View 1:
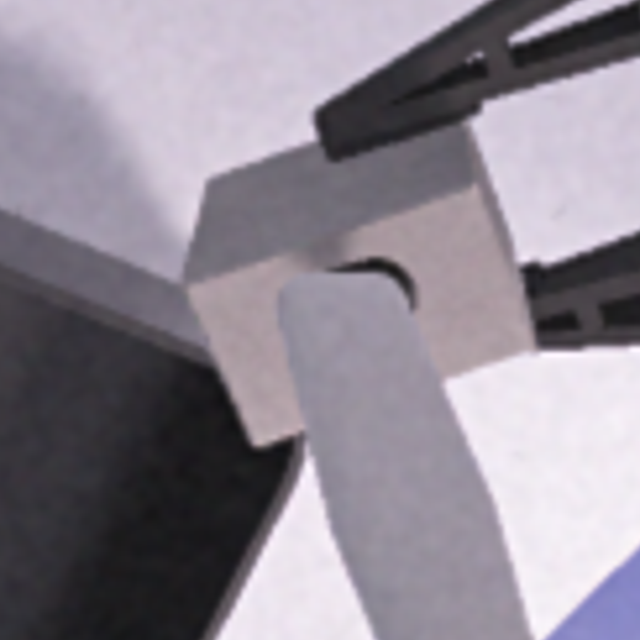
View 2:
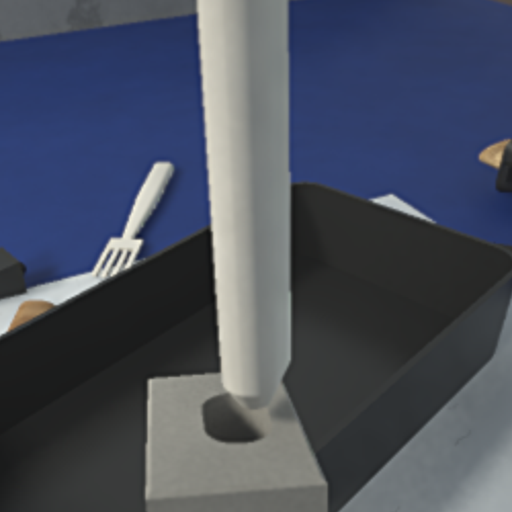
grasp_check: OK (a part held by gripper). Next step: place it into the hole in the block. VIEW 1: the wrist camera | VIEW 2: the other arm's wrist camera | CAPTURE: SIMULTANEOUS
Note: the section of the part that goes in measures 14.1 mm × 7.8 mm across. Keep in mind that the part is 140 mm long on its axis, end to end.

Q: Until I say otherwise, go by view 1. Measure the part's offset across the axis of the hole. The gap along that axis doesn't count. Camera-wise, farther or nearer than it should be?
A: Nearer

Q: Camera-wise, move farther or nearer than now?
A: Farther

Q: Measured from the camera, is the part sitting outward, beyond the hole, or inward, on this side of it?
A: Inward

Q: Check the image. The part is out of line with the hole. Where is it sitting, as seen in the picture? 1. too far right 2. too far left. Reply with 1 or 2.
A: 2

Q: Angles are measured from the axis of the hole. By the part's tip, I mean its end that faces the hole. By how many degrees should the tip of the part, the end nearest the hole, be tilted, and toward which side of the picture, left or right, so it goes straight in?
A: 8° to the right

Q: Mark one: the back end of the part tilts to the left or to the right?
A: right

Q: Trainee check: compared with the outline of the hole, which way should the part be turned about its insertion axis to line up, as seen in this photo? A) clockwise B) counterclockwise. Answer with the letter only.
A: B

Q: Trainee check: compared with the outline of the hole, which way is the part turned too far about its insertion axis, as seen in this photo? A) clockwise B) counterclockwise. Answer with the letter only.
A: A

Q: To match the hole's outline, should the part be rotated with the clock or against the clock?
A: against

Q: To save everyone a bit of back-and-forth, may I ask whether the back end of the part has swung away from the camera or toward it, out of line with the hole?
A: Toward
